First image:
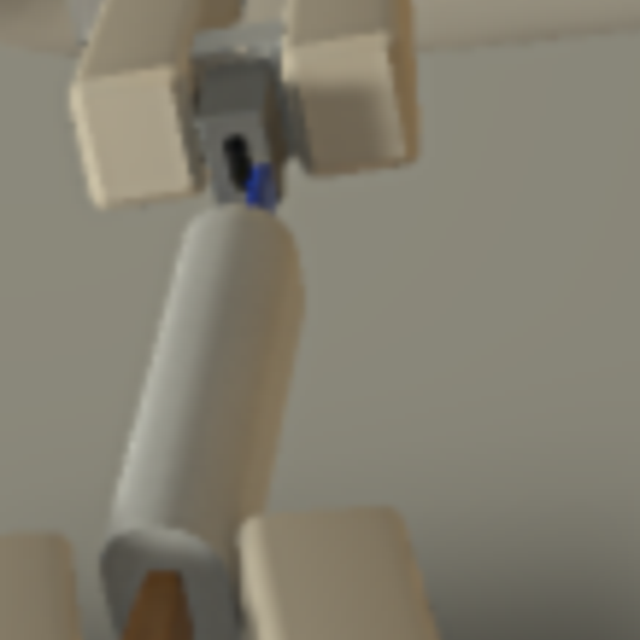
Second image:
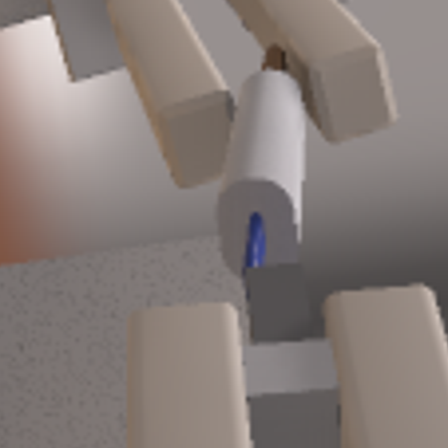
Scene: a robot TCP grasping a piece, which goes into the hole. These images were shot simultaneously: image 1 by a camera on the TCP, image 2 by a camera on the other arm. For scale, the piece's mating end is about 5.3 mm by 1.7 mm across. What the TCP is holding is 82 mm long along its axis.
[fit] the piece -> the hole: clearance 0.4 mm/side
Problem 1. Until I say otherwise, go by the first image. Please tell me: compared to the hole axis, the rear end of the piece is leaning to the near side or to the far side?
Far side
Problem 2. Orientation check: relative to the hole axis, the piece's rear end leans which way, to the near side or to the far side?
Far side
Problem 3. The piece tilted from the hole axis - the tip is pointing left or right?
Right
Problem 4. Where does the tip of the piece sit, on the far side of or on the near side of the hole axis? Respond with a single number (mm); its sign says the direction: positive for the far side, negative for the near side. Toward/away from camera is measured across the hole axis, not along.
0.2
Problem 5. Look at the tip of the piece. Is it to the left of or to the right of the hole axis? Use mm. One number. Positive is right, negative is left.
2.8
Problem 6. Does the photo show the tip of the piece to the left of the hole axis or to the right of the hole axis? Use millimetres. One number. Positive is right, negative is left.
2.8
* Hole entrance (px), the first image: (239, 163)
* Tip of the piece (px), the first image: (266, 183)
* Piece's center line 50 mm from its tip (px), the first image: (185, 534)
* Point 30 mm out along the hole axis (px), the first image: (220, 289)
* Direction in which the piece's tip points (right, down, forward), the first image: [0.22, -0.48, 0.85]
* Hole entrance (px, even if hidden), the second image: (275, 297)
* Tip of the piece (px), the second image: (251, 285)
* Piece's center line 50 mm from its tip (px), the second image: (269, 130)
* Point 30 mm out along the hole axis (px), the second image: (255, 158)
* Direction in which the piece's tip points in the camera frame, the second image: [-0.09, 0.30, -0.95]
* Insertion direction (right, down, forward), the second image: [0.04, 0.46, -0.89]
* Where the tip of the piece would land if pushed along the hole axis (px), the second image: (253, 305)
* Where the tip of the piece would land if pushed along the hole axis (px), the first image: (268, 168)
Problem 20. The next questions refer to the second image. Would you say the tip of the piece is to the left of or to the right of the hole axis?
Left
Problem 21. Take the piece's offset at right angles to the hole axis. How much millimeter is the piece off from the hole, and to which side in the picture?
2.7 mm to the left
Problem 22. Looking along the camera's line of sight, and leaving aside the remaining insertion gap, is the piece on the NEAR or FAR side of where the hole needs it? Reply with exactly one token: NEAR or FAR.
FAR
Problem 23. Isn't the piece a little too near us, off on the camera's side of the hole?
No
